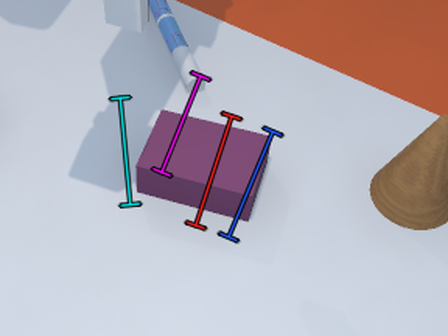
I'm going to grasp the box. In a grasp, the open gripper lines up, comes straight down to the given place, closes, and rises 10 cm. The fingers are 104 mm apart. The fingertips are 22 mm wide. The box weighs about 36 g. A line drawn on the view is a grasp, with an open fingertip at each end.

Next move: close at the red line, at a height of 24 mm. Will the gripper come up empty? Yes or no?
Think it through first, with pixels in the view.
Open fingertips: (195, 225) and (231, 116)
Way in: clear.
The fingers overlap it by 7 mm from their tips.
Width at the pads: 57 mm
Once gripped, the pads press on it head-on.
Weight: about 36 g
Center of mass: (203, 164), 10 mm horizontally from the middle of where it's gripped
The pads can hold that.
Answer: No
